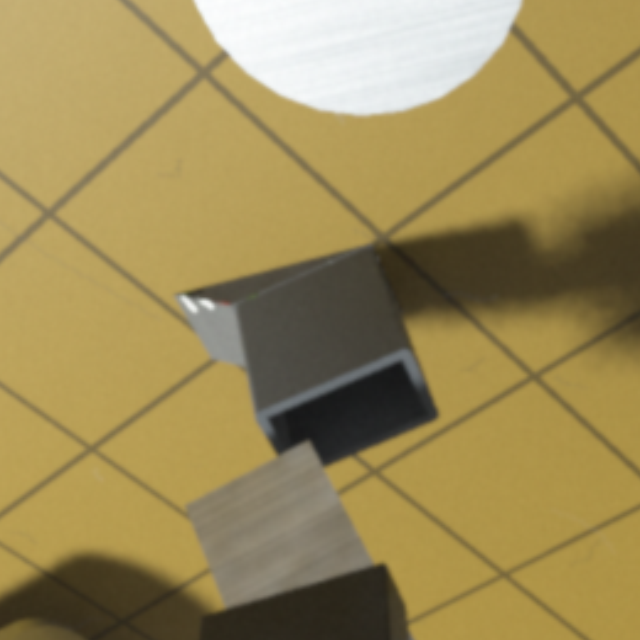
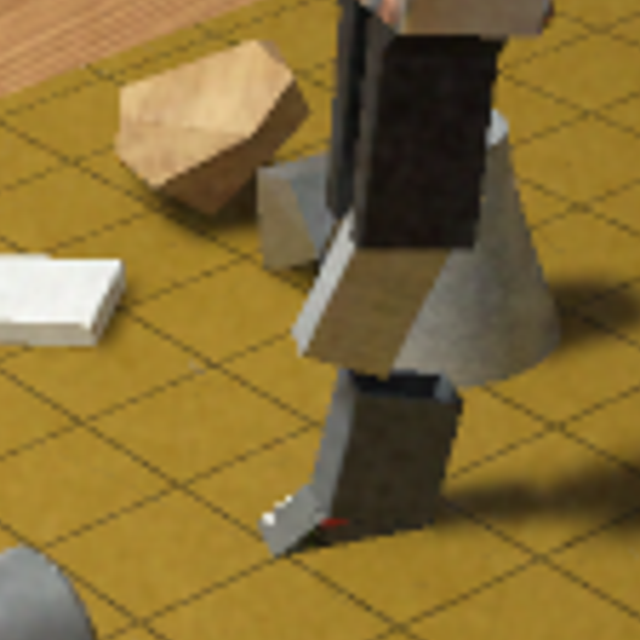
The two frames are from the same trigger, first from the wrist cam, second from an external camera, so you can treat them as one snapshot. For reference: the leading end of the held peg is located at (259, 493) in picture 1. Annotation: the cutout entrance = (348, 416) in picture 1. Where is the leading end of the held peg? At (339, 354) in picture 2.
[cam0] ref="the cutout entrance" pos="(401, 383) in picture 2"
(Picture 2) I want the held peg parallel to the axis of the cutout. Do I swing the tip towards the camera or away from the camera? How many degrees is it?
3.1° towards

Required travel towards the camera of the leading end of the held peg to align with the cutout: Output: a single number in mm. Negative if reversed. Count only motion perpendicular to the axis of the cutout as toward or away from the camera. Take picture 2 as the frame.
-6

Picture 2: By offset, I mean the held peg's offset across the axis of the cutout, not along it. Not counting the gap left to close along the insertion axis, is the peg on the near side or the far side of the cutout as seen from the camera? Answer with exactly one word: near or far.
near

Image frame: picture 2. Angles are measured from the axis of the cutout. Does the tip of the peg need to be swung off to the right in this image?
Yes.

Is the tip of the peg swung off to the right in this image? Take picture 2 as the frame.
No.

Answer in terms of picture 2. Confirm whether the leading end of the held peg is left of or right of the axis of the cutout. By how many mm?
12 mm left

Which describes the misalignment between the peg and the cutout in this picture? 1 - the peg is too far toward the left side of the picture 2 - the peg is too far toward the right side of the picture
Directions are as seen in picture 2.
1
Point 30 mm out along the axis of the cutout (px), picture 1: (399, 591)
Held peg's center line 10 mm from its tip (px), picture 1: (285, 551)
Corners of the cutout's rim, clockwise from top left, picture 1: (266, 417), (402, 358), (428, 415), (297, 471)
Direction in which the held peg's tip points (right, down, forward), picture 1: [-0.37, -0.62, 0.70]
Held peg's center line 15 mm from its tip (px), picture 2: (374, 283)
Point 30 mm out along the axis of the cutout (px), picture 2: (442, 227)
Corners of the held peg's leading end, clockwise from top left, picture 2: (292, 330), (376, 352), (387, 378), (301, 356)
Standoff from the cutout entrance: 5 mm
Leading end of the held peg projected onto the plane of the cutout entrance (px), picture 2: (332, 381)
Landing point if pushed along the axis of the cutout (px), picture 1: (254, 466)
